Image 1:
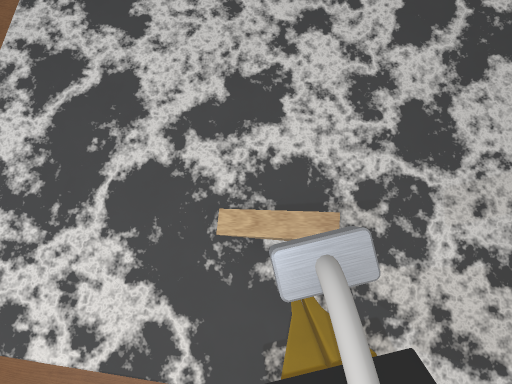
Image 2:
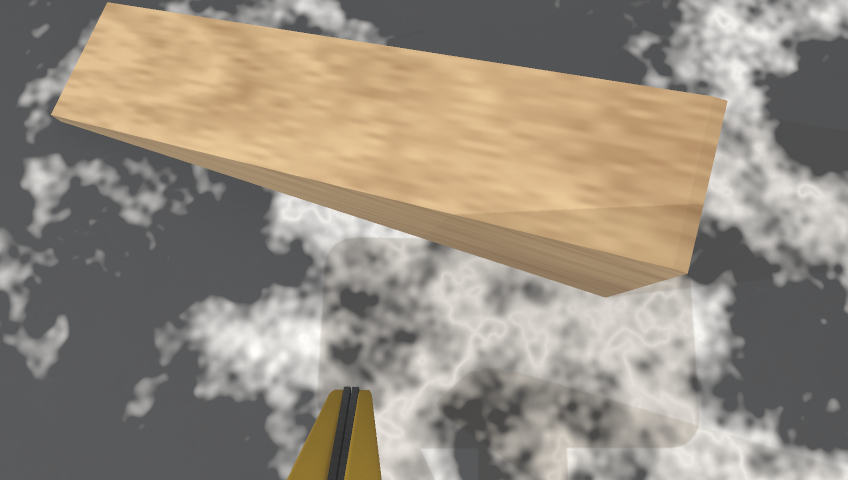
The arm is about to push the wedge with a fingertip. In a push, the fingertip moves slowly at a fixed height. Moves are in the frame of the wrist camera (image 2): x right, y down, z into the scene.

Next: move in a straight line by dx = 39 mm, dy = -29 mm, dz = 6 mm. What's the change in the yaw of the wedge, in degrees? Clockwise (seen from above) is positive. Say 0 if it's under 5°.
-11

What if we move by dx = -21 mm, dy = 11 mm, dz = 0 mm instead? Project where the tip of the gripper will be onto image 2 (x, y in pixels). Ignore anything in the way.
(221, 476)

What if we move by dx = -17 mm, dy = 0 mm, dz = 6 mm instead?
(254, 394)
